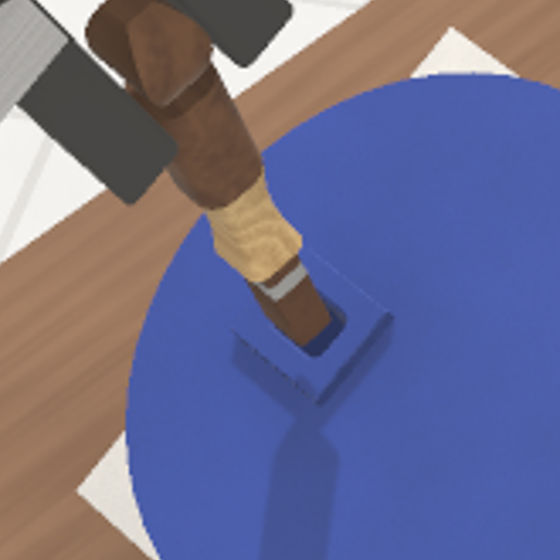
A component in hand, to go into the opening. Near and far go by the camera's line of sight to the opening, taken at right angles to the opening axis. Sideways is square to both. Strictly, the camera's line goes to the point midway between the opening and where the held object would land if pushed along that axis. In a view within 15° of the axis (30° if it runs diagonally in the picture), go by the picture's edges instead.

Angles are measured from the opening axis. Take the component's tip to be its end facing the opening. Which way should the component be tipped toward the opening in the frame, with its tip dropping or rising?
rising
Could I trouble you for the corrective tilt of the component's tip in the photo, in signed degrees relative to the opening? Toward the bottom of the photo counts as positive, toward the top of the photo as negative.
-11.9°
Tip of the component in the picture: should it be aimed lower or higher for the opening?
higher
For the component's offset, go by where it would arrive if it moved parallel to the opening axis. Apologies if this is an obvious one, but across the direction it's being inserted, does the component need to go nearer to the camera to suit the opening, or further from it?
further
